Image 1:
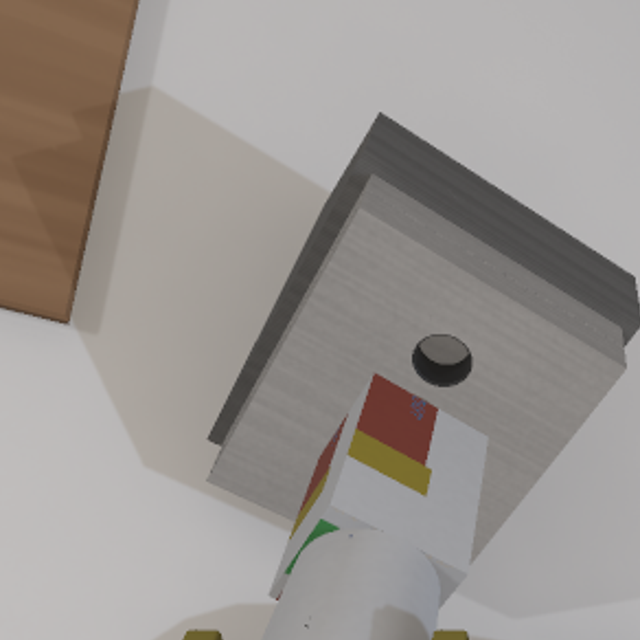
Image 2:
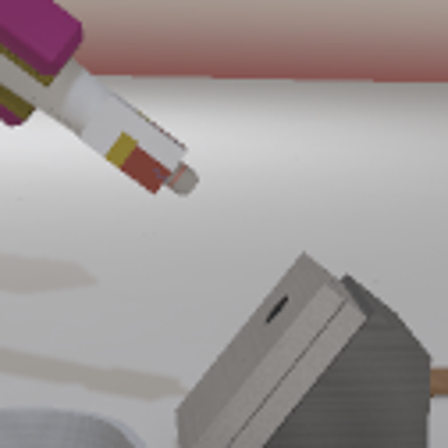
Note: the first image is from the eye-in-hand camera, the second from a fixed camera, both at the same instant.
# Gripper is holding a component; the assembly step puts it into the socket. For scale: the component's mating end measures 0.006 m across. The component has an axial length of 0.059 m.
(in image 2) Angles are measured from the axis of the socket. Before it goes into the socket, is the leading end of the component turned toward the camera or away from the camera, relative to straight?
toward
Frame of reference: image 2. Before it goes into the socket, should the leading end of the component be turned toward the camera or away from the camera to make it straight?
away
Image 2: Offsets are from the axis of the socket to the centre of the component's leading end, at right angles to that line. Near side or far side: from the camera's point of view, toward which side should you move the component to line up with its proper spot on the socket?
Near side
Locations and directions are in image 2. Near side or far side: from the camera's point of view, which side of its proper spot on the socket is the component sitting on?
Far side
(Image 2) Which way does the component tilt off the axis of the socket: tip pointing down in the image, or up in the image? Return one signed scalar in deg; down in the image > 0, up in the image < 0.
-1
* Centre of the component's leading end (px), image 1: (412, 413)
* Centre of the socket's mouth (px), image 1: (442, 361)
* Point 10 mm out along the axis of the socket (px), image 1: (435, 403)
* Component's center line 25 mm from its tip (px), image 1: (366, 587)
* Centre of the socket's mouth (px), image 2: (276, 309)
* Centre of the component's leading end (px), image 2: (193, 188)
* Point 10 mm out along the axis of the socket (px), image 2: (239, 280)
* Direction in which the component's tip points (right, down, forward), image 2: [0.78, 0.59, 0.22]
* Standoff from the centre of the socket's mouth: 28.6 mm
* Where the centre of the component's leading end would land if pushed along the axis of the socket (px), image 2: (299, 272)
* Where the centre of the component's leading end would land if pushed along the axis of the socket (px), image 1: (435, 283)
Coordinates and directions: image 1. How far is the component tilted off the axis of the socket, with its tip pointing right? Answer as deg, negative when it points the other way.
2
